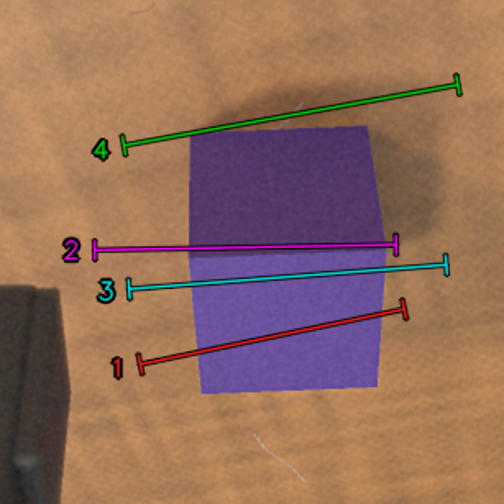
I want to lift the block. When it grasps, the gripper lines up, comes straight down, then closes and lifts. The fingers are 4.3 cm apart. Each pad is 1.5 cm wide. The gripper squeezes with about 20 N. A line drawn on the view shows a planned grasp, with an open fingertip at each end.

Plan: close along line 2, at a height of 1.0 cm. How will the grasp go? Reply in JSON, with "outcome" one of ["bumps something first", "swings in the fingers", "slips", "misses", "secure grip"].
{"outcome": "secure grip"}
